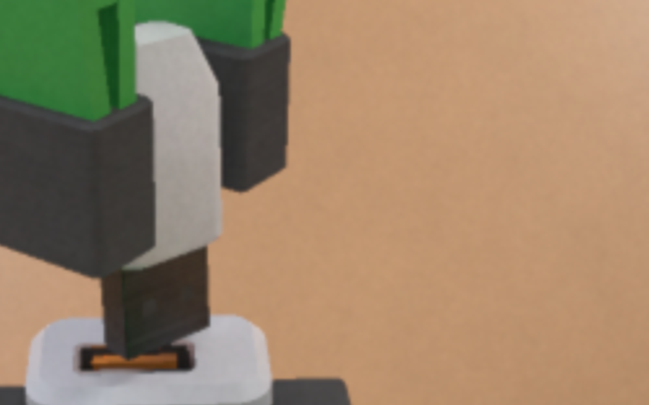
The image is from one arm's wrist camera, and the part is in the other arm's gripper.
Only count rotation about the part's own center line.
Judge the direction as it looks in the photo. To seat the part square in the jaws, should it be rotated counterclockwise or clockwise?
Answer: Counterclockwise
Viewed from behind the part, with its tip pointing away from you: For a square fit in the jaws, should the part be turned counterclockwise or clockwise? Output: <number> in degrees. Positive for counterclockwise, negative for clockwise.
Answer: 15
